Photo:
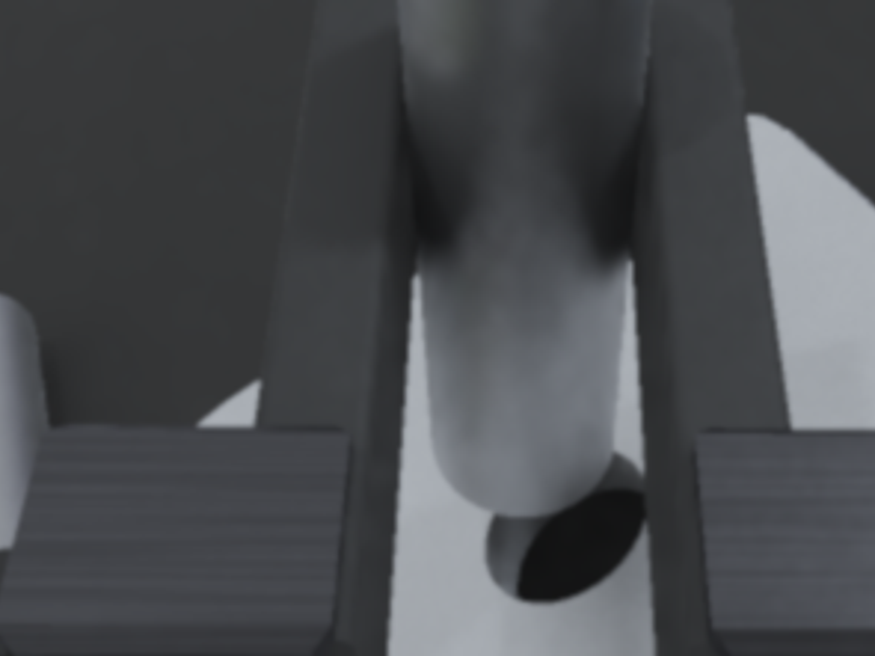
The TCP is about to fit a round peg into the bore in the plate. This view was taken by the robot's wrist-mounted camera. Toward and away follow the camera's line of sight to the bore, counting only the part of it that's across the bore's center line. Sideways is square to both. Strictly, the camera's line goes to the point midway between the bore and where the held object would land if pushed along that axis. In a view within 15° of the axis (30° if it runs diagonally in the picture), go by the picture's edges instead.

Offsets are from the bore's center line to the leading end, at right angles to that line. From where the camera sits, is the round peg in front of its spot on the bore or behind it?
behind
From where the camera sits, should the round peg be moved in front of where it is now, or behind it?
in front
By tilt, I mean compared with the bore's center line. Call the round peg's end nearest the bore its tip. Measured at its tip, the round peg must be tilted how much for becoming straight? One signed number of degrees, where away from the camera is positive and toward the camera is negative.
-22°
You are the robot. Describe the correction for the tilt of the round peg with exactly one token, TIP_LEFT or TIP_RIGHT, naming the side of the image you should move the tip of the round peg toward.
TIP_RIGHT
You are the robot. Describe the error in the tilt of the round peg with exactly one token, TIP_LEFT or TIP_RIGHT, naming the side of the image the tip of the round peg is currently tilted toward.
TIP_LEFT
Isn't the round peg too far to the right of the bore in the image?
Yes
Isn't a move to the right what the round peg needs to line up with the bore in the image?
No
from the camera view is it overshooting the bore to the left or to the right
to the right
